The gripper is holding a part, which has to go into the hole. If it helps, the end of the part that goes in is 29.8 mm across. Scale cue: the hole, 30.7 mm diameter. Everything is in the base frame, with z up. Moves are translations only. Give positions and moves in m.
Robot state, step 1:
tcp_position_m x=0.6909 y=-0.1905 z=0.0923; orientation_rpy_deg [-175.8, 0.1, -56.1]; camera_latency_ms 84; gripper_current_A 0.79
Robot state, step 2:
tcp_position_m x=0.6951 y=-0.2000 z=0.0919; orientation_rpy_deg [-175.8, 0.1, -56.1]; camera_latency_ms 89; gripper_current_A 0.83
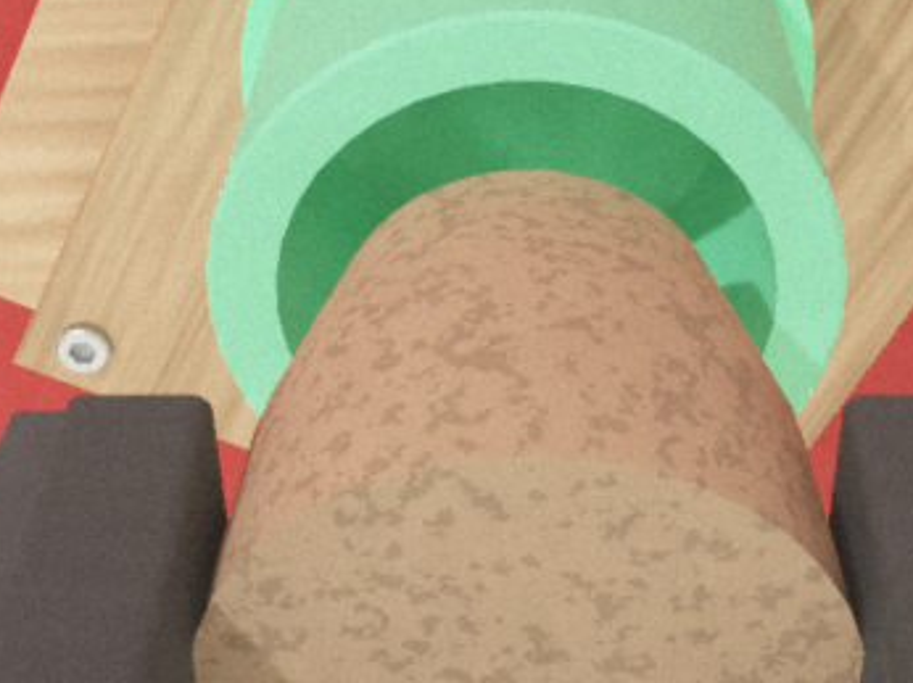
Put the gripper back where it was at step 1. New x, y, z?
x=0.6909 y=-0.1905 z=0.0923

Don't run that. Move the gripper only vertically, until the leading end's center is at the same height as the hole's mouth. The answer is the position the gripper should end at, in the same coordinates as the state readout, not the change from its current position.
x=0.6951 y=-0.2000 z=0.0899

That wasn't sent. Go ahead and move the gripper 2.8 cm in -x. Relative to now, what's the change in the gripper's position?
x=-0.0280 y=0.0000 z=0.0000
